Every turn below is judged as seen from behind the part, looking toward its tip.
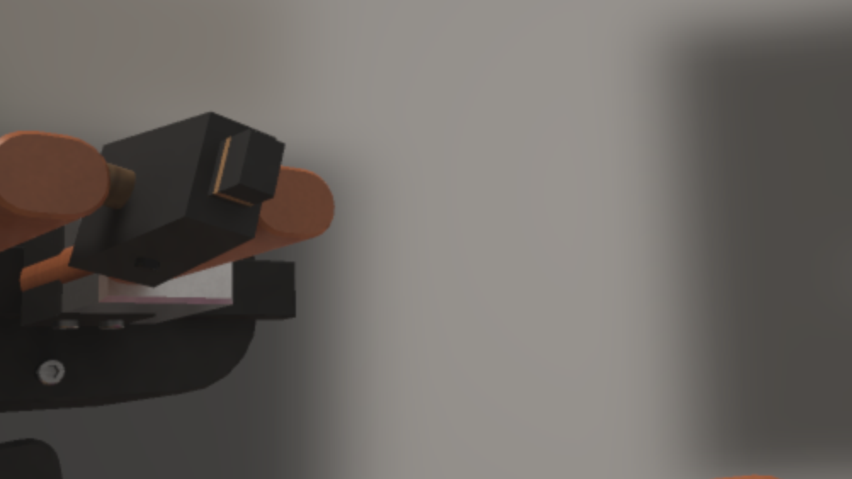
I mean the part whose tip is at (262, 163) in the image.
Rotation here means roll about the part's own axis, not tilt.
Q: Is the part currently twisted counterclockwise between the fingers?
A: yes

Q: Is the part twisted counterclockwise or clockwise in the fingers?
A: counterclockwise
